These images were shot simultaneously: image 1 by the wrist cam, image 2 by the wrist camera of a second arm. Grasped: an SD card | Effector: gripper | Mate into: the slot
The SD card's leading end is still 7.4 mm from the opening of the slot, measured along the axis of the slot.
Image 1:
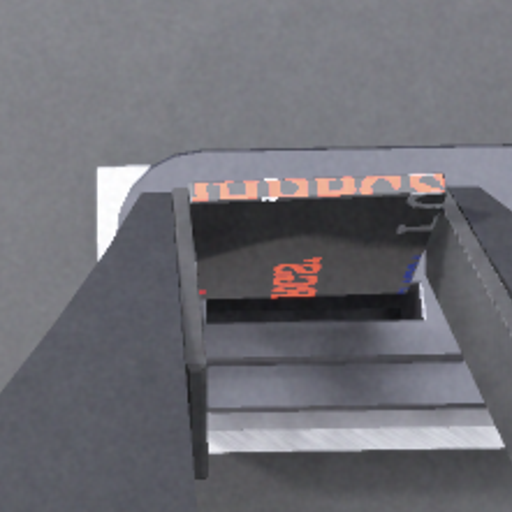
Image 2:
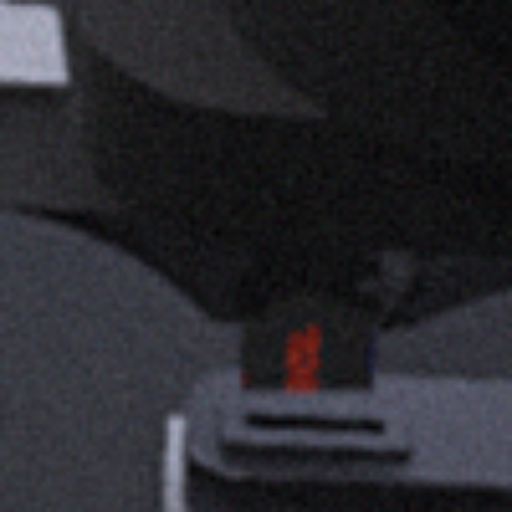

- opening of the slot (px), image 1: (313, 303)
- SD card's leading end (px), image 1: (300, 287)
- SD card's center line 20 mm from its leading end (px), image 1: (309, 230)
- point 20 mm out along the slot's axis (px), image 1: (336, 259)
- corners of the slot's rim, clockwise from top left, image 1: (205, 287), (419, 283), (424, 318), (206, 322)
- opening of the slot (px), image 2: (315, 423)
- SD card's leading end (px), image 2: (306, 390)
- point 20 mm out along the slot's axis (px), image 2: (327, 333)
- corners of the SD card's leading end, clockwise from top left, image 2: (239, 387), (371, 386), (372, 393), (240, 393)
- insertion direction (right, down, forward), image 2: [-0.10, 0.80, 0.60]
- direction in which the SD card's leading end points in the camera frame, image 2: [-0.04, 0.83, 0.56]
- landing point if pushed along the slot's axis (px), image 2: (302, 422)
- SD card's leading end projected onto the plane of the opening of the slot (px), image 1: (293, 302)
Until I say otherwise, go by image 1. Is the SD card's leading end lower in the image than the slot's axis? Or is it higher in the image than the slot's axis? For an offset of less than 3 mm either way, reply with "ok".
ok
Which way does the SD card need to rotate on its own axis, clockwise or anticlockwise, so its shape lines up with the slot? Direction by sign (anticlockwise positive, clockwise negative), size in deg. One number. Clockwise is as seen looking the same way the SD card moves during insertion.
0
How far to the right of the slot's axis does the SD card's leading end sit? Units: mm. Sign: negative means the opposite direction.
-2
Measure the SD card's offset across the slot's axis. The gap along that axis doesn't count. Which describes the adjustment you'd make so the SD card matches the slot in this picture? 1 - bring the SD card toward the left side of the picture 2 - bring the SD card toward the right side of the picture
2
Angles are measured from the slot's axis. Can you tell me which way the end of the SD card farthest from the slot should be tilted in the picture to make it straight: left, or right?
Right
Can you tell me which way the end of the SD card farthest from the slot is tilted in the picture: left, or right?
Left
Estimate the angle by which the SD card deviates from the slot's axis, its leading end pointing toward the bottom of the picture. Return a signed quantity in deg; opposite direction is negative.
3
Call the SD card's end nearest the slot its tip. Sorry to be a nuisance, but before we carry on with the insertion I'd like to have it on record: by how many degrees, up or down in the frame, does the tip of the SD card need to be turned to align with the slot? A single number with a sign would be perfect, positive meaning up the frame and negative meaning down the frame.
+3°
